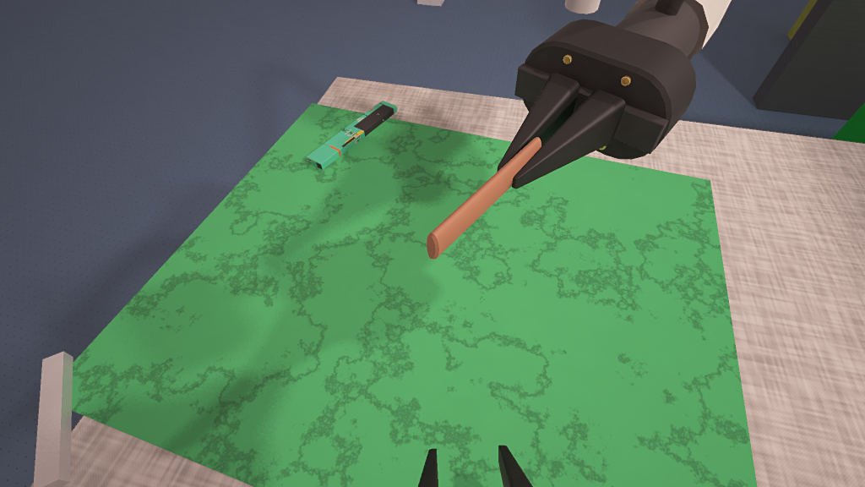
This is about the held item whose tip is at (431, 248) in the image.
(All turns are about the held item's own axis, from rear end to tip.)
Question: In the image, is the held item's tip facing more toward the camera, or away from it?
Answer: Toward
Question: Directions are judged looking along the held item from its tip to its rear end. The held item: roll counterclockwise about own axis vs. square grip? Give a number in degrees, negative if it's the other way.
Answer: -6
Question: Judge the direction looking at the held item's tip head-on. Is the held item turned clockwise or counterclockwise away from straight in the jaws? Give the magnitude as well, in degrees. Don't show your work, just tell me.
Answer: Clockwise, 6 degrees
